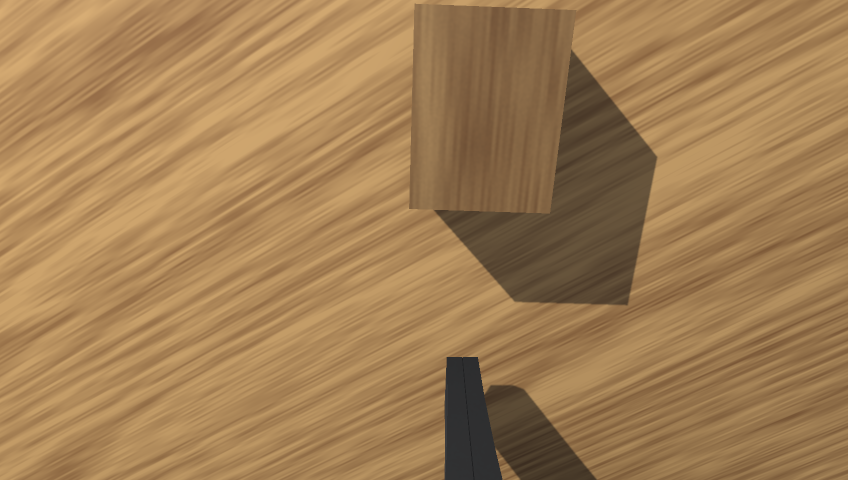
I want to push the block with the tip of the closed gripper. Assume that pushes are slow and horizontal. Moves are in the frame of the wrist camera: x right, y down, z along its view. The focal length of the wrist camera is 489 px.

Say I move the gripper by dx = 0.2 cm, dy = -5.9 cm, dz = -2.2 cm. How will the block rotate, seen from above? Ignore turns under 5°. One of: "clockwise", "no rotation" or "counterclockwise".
no rotation

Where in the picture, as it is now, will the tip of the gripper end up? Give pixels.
(479, 118)

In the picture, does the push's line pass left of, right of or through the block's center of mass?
Through it
